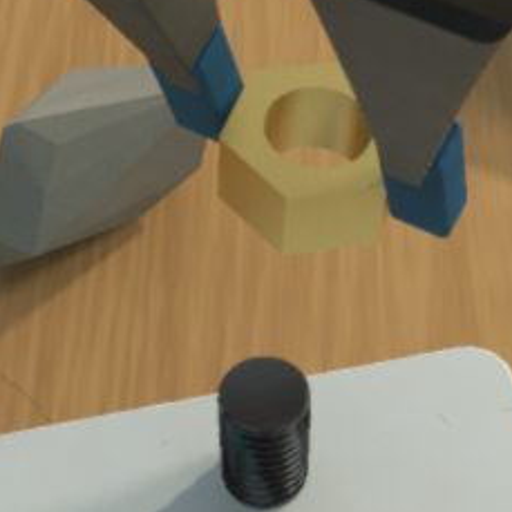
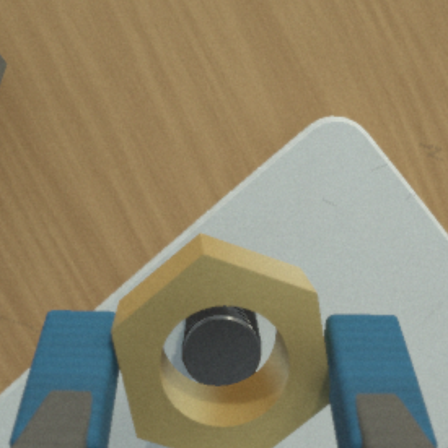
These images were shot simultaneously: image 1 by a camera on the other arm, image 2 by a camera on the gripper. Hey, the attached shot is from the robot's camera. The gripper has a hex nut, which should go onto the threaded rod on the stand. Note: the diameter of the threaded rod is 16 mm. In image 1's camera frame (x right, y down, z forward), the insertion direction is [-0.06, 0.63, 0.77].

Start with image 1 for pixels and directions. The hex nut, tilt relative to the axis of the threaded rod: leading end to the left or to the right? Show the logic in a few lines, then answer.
Leading end at (311, 186)
10 mm back along its center line: (316, 143)
If it were straight, that would be at (313, 141)
The difference has a component of 3.2 px to the right
At about 6.68 px/mm, that's 3.2 / 6.68 = 0.5 mm
Its rear end leans asin(0.5 / 10) = 3° that way, so its leading end points to the left
So: left
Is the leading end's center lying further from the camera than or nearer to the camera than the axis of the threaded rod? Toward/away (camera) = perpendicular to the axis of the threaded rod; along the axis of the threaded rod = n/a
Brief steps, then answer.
Image 1: leading end at (311, 186), threaded rod at (264, 392)
Image 2: leading end at (218, 333), threaded rod at (221, 354)
Let g be the gap along the axis, d the offset away from image 1's camera, and s the offset to the right in image 1
s ≈ 7.1 mm
In image 1 it looks 31.8 mm out along the axis: 0.55 g + 0.83 d - 0.02 s = 31.8
In image 2 it looks -3.0 mm out along the axis: 0.35 g - 0.84 d - 0.43 s = -3.0
Solving: g = 35.7 mm, d = 14.8 mm
So: further
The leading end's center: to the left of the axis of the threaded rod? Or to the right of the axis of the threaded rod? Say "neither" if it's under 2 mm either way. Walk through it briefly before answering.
Leading end at (311, 186), threaded rod at (264, 392)
Gap along the axis ≈ 35.5 mm
Pushed straight on, it lands at (307, 321)
Its miss has a component of 41.7 px to the right
Scale that way ≈ 5.88 px/mm
Offset = 41.7 / 5.88 = 7.1 mm
So: right
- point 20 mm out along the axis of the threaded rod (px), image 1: (264, 321)
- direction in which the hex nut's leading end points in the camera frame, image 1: [-0.11, 0.61, 0.78]
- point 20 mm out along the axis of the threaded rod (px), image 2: (222, 395)
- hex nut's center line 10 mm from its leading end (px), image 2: (223, 357)
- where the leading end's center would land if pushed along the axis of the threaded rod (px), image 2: (218, 272)
